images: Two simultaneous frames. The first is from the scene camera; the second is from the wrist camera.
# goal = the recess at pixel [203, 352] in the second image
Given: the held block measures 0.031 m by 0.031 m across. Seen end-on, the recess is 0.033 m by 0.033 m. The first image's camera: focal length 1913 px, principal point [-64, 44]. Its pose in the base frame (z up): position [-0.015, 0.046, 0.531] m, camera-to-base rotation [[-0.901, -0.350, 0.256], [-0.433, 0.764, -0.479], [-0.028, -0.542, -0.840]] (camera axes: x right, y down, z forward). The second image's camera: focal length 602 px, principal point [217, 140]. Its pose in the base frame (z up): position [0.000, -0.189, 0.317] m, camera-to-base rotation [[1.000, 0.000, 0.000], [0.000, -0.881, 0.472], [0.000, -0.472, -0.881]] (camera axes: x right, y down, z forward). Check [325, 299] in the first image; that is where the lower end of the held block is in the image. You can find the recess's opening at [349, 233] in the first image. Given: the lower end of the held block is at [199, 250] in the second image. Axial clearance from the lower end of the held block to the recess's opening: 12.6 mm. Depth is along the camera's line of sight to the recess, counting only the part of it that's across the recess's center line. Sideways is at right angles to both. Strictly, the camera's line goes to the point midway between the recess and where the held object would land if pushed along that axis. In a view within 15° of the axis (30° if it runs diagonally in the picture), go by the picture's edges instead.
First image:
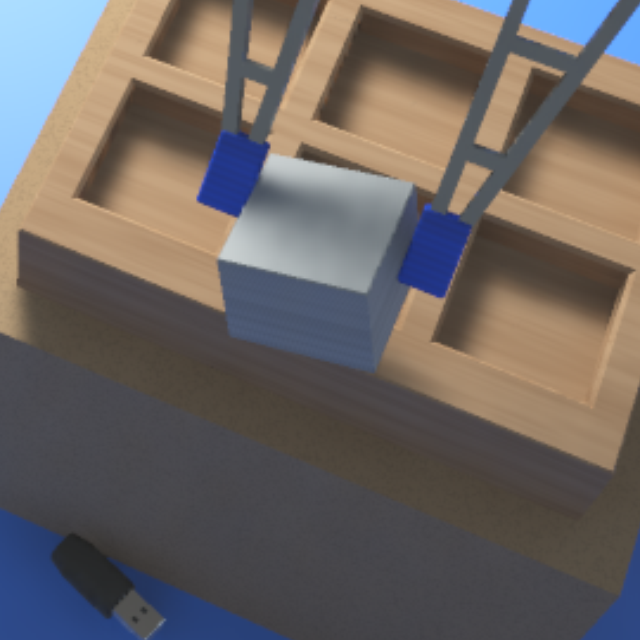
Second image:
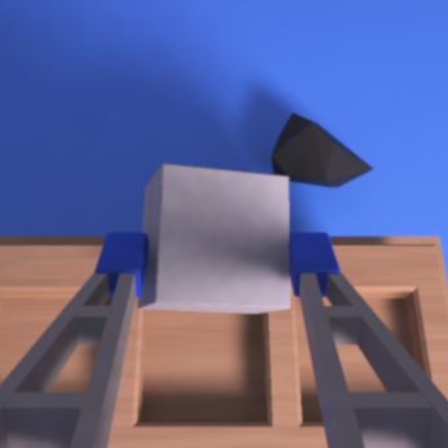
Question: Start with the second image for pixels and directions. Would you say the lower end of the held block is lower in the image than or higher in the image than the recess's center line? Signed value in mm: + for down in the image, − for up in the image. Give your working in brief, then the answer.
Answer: Lower end at [199, 250], recess at [203, 352]
Gap along the axis ≈ 12.6 mm
Pushed straight in, it lands at [200, 264]
Its miss has a component of 88.3 px up in the image
Scale that way ≈ 3.71 px/mm
Offset = 88.3 / 3.71 = 23.8 mm
Final answer: -23.8

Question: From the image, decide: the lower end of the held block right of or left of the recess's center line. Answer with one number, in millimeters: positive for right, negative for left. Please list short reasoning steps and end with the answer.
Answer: Lower end at [199, 250], recess at [203, 352]
Gap along the axis ≈ 12.6 mm
Pushed straight in, it lands at [200, 264]
Its miss has a component of 3.7 px left
Scale that way ≈ 3.66 px/mm
Offset = 3.7 / 3.66 = 1.0 mm
Final answer: -1.0

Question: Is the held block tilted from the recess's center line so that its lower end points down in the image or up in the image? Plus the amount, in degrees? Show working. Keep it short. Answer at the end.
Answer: Lower end at [199, 250]
20 mm back along its center line: [220, 238]
If it were straight, that would be at [197, 224]
The difference has a component of 12.8 px down in the image
At about 4.07 px/mm, that's 12.8 / 4.07 = 3.1 mm
Its upper end leans asin(3.1 / 20) = 9° that way, so its lower end points up in the image
Final answer: up, 9 deg

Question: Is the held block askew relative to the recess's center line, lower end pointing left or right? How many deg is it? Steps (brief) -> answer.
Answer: Lower end at [199, 250]
20 mm back along its center line: [220, 238]
If it were straight, that would be at [197, 224]
The difference has a component of 23.6 px right
At about 4.27 px/mm, that's 23.6 / 4.27 = 5.5 mm
Its upper end leans asin(5.5 / 20) = 16° that way, so its lower end points left
Final answer: left, 16 deg

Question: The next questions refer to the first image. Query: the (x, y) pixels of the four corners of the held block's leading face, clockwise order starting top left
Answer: [280, 230], [421, 262], [374, 374], [229, 337]

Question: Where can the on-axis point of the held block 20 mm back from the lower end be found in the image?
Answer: [318, 236]

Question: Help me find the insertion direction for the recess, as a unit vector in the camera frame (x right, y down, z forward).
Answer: [0.03, 0.54, 0.84]

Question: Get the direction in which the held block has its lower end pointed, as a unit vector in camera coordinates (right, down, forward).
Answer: [0.21, 0.73, 0.65]

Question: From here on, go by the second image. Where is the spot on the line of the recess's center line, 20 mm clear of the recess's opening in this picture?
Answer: [201, 339]

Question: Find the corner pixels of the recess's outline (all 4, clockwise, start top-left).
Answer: [144, 290], [263, 290], [268, 422], [136, 422]

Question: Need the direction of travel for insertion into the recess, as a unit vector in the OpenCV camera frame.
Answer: [0.00, 0.47, 0.88]

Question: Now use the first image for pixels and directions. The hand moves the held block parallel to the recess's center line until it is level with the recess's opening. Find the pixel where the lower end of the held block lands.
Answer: [317, 324]

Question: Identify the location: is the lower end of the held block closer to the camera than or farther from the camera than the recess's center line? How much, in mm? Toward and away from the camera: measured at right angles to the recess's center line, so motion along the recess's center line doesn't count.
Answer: closer, 23.8 mm

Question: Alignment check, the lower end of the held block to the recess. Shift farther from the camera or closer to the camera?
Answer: farther

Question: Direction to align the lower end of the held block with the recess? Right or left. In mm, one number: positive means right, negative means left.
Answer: 0.3

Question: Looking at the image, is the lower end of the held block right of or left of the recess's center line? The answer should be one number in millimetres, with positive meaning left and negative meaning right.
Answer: 0.3
